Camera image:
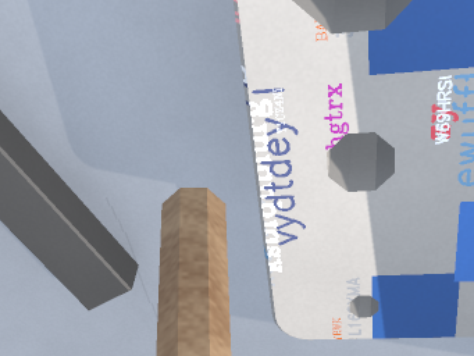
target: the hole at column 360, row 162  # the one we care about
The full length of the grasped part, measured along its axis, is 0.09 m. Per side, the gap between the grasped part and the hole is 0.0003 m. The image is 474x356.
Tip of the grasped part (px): (193, 214)
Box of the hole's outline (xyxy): [327, 132, 394, 191]
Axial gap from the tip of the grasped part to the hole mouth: 12.1 mm
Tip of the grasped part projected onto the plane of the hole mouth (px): (203, 173)

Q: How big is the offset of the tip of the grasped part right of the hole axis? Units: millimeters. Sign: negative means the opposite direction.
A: -27.6

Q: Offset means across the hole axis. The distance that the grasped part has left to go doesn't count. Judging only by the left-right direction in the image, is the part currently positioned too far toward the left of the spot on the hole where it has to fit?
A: Yes

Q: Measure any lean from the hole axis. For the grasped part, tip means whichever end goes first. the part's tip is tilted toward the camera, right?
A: no

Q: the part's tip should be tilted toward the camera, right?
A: yes

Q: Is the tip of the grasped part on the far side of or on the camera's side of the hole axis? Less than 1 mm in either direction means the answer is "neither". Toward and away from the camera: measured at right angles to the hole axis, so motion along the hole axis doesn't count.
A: Far side

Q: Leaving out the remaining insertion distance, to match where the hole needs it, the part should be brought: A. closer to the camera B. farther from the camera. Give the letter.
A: A

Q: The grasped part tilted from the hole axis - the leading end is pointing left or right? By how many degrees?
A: Left, 8°

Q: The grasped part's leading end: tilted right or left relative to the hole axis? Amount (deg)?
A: Left, 8°
